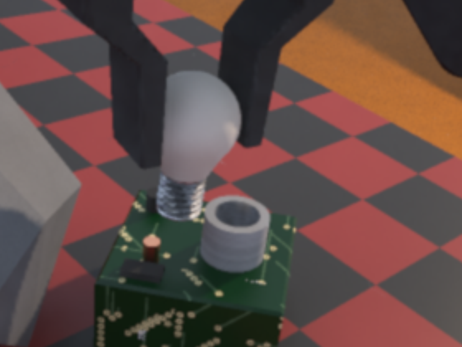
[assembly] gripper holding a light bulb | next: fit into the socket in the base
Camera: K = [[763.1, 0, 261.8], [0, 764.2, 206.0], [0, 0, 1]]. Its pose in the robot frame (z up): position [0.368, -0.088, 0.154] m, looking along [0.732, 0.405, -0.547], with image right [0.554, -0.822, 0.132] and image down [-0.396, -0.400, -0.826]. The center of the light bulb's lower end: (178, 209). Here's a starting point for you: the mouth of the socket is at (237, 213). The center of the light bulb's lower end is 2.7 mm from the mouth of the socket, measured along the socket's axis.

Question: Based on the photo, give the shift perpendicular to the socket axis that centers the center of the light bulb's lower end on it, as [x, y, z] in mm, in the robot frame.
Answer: [13.2, -10.2, 0.0]
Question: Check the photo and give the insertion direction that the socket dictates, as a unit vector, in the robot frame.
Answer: [0.00, 0.00, -1.00]
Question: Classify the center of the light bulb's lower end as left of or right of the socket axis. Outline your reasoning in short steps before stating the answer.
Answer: Bottom at (178, 209), socket at (237, 213)
Gap along the axis ≈ 2.7 mm
Pushed straight in, it lands at (177, 218)
Its miss has a component of 59.1 px left
Scale that way ≈ 3.74 px/mm
Offset = 59.1 / 3.74 = 15.8 mm
Answer: Left
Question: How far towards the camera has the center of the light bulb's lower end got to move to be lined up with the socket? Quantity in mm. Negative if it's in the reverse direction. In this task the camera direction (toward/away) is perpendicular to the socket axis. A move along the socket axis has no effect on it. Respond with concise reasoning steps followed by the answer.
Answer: Bottom at (178, 209), socket at (237, 213)
Gap along the axis ≈ 2.7 mm
Pushed straight in, it lands at (177, 218)
Its miss has a component of 11.3 px closer to the camera
Scale that way ≈ 2.12 px/mm
Offset = 11.3 / 2.12 = 5.3 mm
Answer: -5.3
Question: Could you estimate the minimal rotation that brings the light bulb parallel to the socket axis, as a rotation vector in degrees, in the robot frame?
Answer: [-1, -4, 0]
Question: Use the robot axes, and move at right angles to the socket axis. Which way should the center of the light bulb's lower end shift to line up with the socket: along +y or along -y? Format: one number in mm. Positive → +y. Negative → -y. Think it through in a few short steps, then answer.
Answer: Move right ≈ 15.8 mm, along [0.55, -0.83, 0.00]
Move farther from the camera ≈ 5.3 mm, along [0.83, 0.55, 0.00]
y: 15.8 × -0.83 + 5.3 × 0.55 = -10.2 mm
Answer: -10.2
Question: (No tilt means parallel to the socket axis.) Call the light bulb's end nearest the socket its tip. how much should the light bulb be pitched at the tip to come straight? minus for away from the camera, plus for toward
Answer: -3°
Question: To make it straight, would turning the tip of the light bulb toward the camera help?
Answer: No
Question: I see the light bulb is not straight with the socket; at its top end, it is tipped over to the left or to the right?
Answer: It is tipped to the right.
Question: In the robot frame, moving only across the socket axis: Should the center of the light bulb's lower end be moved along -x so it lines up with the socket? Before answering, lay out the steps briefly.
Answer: Move right ≈ 15.8 mm, along [0.55, -0.83, 0.00]
Move farther from the camera ≈ 5.3 mm, along [0.83, 0.55, 0.00]
x: 15.8 × 0.55 + 5.3 × 0.83 = 13.1 mm
Answer: No
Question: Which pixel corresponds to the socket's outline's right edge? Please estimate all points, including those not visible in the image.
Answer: (260, 216)
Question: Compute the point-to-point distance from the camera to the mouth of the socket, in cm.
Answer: 20.7 cm
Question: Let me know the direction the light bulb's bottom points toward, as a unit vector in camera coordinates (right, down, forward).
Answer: [-0.19, 0.84, 0.50]
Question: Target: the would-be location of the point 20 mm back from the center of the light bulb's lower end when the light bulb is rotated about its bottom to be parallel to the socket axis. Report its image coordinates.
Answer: (184, 143)
